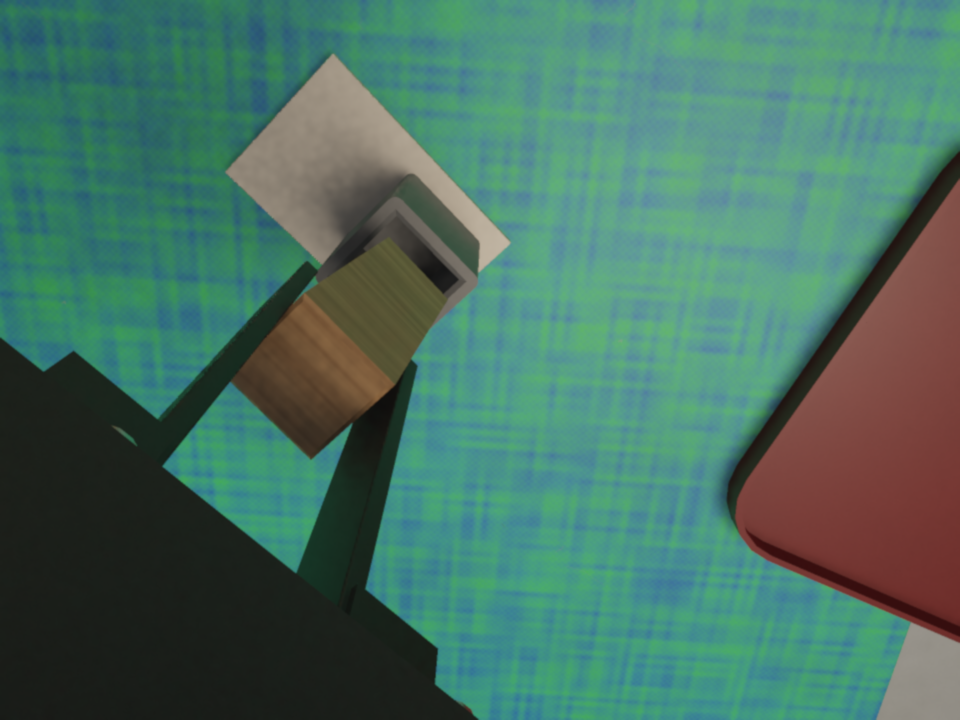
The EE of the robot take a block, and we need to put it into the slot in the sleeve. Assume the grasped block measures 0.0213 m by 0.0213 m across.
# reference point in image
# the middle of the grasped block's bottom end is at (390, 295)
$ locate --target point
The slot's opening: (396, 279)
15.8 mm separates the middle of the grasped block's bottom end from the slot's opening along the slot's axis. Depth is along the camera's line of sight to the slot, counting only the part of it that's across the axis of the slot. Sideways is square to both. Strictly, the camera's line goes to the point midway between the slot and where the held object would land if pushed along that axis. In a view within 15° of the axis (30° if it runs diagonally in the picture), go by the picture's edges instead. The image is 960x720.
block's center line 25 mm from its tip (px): (366, 319)
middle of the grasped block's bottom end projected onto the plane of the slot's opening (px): (397, 278)
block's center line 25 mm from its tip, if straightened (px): (376, 328)
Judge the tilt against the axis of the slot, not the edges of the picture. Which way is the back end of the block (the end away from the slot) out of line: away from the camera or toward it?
Toward it
